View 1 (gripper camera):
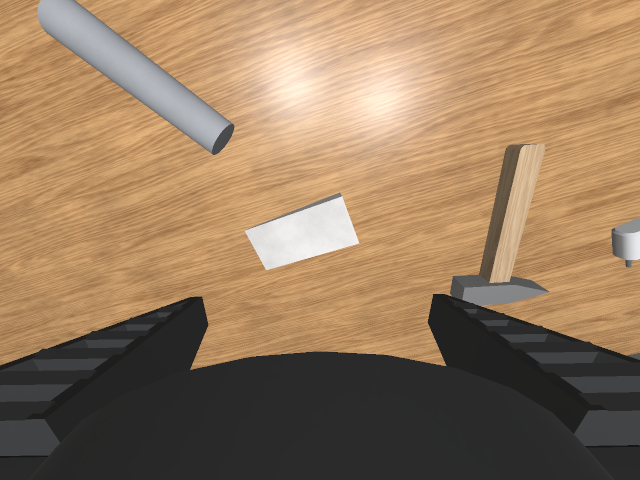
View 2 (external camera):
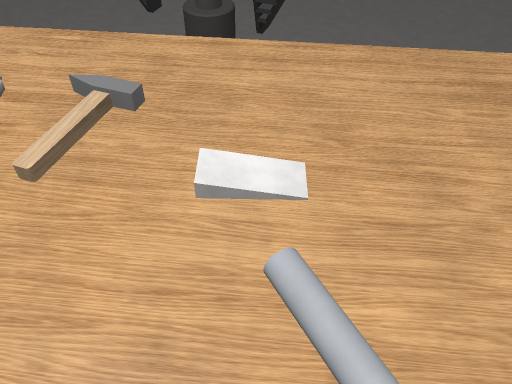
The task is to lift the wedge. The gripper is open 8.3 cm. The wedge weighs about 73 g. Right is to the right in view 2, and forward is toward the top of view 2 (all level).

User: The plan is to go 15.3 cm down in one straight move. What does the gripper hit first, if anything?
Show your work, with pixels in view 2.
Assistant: Path of the gripper's tip: [206, 19] to [218, 173]
Height above the table: 19.0 cm to 3.7 cm
Nothing is in the way.
Answer: Nothing
